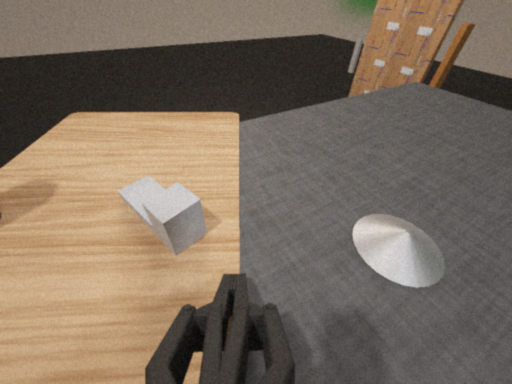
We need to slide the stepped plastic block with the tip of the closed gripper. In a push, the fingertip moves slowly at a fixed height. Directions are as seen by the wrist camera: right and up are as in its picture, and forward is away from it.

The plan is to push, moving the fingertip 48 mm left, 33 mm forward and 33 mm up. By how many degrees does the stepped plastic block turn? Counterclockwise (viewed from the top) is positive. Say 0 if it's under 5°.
0
